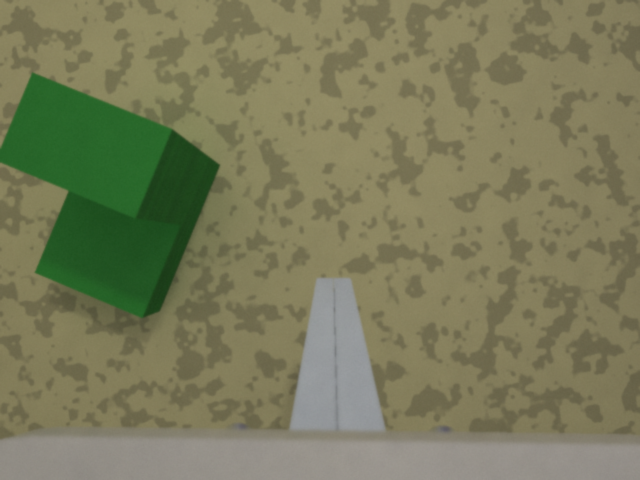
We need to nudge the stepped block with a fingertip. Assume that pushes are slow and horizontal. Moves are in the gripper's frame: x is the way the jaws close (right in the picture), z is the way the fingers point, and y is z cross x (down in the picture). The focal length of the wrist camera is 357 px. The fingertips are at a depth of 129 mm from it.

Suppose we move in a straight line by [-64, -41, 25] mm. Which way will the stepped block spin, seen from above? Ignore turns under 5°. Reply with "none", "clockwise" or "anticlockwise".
anticlockwise
